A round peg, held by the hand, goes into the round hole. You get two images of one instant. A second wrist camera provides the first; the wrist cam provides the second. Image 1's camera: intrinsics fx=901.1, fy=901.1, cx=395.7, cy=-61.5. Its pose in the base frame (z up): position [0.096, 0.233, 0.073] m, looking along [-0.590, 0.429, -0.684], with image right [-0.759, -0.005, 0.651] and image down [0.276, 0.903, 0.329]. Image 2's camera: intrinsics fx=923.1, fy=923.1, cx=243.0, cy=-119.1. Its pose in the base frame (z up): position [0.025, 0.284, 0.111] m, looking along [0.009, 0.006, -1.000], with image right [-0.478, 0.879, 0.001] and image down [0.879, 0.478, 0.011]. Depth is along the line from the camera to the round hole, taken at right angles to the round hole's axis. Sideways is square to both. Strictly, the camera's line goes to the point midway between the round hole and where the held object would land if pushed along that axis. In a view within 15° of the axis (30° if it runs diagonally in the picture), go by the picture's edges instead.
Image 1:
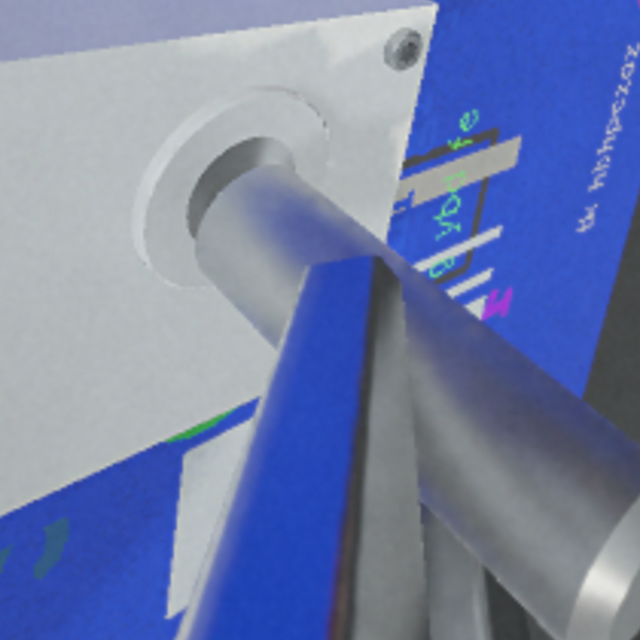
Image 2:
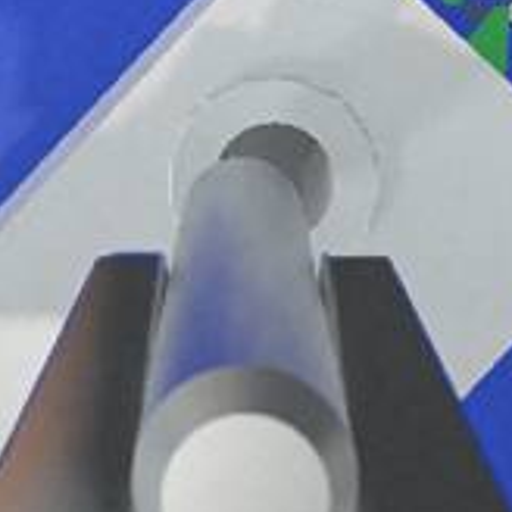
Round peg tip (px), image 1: [241, 214]
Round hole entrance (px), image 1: [243, 193]
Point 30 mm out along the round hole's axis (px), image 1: [413, 359]
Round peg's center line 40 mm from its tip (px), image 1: [523, 469]
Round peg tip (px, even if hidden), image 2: [242, 213]
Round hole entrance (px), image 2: [273, 182]
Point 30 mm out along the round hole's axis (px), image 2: [285, 296]
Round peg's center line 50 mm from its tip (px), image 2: [245, 482]
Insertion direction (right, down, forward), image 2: [0.00, -0.01, 1.00]
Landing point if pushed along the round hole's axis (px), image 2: [242, 196]
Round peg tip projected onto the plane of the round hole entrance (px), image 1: [216, 188]

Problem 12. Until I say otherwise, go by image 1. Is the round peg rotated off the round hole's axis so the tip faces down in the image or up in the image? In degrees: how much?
Down, 2°

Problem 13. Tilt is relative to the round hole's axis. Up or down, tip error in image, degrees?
Down 2°

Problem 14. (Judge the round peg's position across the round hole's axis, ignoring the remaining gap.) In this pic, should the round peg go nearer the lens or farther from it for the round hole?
Farther

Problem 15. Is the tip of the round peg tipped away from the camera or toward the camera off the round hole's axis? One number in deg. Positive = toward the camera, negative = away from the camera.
0
